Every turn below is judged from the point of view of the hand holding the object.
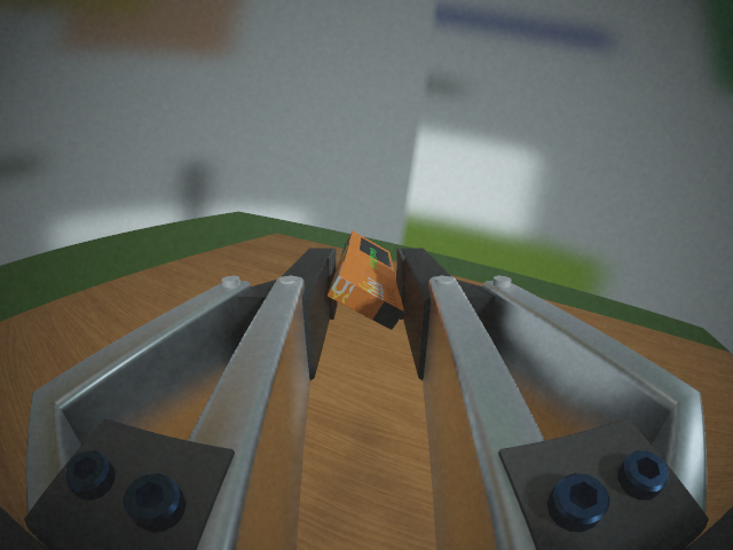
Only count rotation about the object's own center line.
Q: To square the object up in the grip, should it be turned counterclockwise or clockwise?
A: counterclockwise
